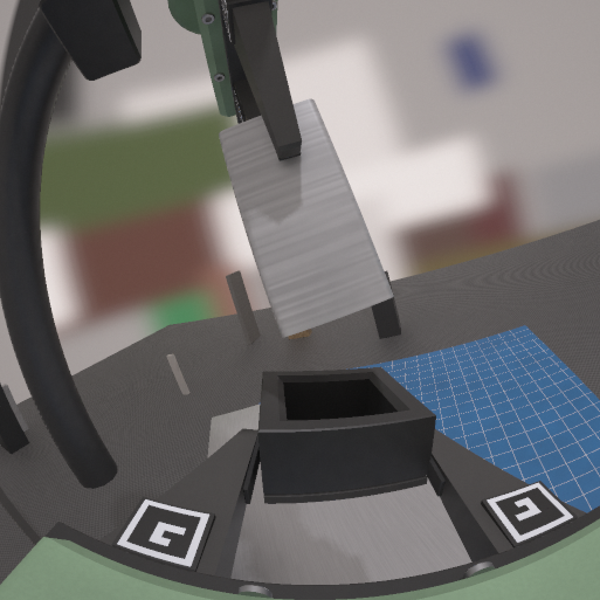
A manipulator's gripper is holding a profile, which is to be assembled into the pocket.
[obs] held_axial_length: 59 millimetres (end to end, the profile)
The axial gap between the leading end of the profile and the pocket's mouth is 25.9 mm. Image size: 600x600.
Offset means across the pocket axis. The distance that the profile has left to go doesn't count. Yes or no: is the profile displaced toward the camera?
Yes
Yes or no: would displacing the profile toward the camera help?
No
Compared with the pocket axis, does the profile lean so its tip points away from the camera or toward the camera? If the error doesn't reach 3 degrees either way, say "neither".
toward
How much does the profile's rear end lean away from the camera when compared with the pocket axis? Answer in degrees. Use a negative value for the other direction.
4
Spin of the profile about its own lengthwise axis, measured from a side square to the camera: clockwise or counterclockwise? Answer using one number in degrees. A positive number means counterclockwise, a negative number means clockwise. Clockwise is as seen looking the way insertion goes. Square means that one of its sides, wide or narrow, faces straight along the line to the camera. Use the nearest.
-1
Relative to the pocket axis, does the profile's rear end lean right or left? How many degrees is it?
21 degrees left
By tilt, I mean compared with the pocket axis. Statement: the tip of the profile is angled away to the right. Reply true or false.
true
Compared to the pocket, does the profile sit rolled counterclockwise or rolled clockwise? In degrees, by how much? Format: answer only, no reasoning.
10 degrees clockwise
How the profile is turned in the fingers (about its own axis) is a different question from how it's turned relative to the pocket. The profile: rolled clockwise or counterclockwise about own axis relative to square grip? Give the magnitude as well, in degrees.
10 degrees clockwise
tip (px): [337, 313]
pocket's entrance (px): [335, 392]
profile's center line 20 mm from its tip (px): [313, 249]
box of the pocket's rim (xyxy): [283, 373, 401, 417]
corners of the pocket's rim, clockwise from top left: [283, 377], [369, 373], [401, 408], [287, 417]
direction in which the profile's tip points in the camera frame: [0.35, 0.92, -0.17]
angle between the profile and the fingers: 0 degrees
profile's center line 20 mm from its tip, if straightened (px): [338, 244]
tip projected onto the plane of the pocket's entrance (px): [336, 396]
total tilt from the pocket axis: 22 degrees
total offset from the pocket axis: 2.5 mm
